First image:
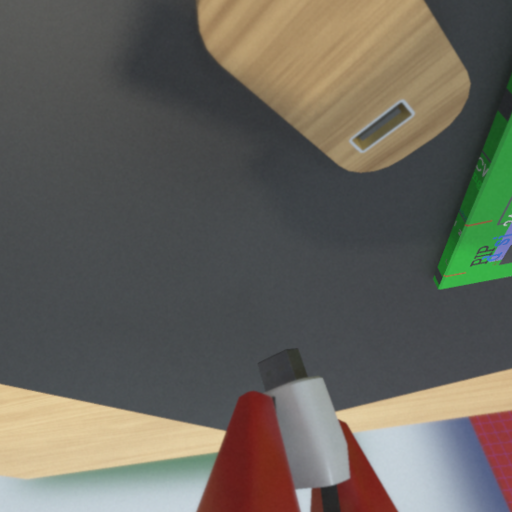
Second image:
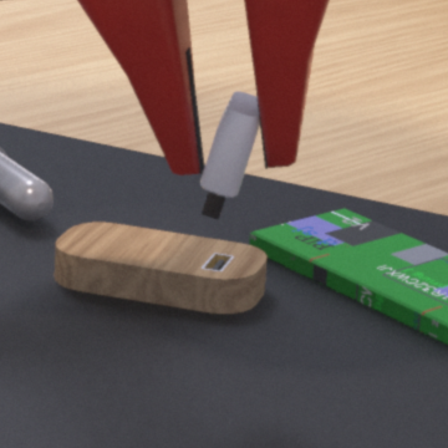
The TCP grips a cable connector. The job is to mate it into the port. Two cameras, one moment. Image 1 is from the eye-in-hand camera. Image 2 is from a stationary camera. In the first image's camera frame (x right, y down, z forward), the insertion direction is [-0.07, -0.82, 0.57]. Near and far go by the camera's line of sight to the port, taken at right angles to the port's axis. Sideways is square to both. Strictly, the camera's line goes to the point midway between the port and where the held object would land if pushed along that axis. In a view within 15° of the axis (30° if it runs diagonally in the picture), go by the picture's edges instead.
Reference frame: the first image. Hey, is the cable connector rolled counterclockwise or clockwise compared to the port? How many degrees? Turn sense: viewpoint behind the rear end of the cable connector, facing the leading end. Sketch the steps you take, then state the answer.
Across its leading end, its midline runs from [262, 362] to [291, 348]
Matched to the port, that would run from [260, 362] to [294, 348]
So it's rolled about 10° counterclockwise
Answer: counterclockwise, 10°
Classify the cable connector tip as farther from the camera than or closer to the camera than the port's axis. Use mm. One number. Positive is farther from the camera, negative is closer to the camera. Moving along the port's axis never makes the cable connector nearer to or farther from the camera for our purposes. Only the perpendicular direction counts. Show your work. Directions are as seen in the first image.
The first image: leading end at [276, 355], port at [380, 127]
The second image: leading end at [212, 208], port at [217, 262]
Let g be the gap along the axis, d the offset away from the first image's camera, and s the offset to the right in the first image
s ≈ -34.9 mm
In the first image it looks 33.9 mm out along the axis: 0.69 g + 0.7 d + 0.2 s = 33.9
In the second image it looks 12.4 mm out along the axis: 0.93 g - 0.24 d + 0.28 s = 12.4
Solving: g = 31.0 mm, d = 27.8 mm
Answer: 27.8
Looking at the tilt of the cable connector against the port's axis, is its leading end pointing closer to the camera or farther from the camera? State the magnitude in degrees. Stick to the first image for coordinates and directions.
closer, 13°
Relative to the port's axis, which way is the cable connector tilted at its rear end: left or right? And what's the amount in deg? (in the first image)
right, 5°
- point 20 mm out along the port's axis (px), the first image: [418, 198]
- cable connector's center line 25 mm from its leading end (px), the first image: [313, 470]
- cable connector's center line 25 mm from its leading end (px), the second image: [242, 113]
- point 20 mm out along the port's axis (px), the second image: [222, 190]
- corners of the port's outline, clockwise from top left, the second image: [215, 254], [232, 256], [220, 271], [203, 268]
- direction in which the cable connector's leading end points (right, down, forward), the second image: [-0.29, 0.91, 0.29]
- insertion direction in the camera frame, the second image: [-0.07, 0.97, 0.23]
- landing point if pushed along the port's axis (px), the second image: [205, 331]
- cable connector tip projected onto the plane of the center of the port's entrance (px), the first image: [257, 252]
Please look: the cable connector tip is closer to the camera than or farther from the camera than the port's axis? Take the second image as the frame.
closer
